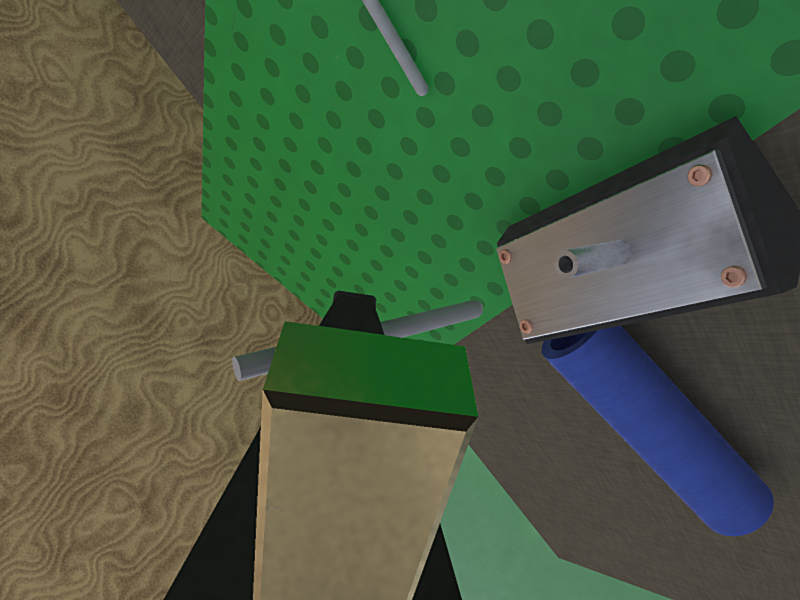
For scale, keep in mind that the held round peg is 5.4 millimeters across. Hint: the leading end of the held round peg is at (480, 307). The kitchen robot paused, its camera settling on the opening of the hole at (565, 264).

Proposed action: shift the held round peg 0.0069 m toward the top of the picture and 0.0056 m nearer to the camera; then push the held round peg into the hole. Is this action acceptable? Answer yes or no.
Yes. It's already straight, so go ahead.
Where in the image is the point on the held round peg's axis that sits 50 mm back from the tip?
(328, 345)
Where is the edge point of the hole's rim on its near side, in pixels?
(572, 262)
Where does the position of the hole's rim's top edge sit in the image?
(563, 255)
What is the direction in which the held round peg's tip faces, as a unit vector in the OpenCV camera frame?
[0.82, -0.18, 0.55]
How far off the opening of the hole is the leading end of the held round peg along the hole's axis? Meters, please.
0.0349 m
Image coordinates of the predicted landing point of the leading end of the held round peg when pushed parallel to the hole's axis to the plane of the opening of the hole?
(557, 287)
